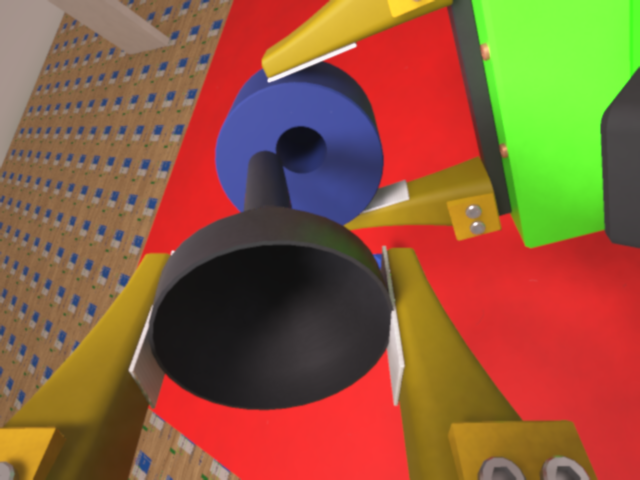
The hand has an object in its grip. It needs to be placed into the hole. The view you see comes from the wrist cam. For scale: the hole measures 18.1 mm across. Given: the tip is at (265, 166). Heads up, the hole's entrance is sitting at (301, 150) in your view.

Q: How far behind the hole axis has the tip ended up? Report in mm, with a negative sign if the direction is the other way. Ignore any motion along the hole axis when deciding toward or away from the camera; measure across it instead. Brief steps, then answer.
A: Tip at (265, 166), hole at (301, 150)
Gap along the axis ≈ 12.3 mm
Pushed straight in, it lands at (269, 150)
Its miss has a component of 5.9 px away from the viewer
Scale that way ≈ 2.61 px/mm
Offset = 5.9 / 2.61 = 2.3 mm
Final answer: 2.3

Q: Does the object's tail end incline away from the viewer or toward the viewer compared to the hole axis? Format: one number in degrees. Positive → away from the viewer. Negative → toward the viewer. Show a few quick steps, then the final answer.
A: Tip at (265, 166)
50 mm back along its center line: (271, 261)
If it were straight, that would be at (243, 262)
The difference has a component of 4.1 px toward the viewer
At about 3.22 px/mm, that's 4.1 / 3.22 = 1.3 mm
Its tail end leans asin(1.3 / 50) = 1° that way, so its tip points away from the viewer
Final answer: -1

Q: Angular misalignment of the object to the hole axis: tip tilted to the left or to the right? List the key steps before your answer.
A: Tip at (265, 166)
50 mm back along its center line: (271, 261)
If it were straight, that would be at (243, 262)
The difference has a component of 27.2 px to the right
At about 4.21 px/mm, that's 27.2 / 4.21 = 6.5 mm
Its tail end leans asin(6.5 / 50) = 7° that way, so its tip points to the left
Final answer: Left

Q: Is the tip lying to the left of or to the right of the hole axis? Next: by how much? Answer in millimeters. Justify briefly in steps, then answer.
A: Tip at (265, 166), hole at (301, 150)
Gap along the axis ≈ 12.3 mm
Pushed straight in, it lands at (269, 150)
Its miss has a component of 31.6 px to the left
Scale that way ≈ 2.86 px/mm
Offset = 31.6 / 2.86 = 11.0 mm
Final answer: Left, 11.0 mm

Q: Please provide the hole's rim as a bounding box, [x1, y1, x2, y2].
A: [275, 126, 326, 173]

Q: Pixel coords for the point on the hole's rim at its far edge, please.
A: (297, 173)

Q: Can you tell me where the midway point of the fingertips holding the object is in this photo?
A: (281, 269)

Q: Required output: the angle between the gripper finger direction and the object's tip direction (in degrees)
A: 9°

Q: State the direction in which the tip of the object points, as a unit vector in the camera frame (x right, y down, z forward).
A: [-0.12, -0.58, 0.80]

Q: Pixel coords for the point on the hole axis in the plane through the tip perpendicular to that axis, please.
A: (299, 166)

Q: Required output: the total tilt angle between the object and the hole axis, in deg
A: 8°
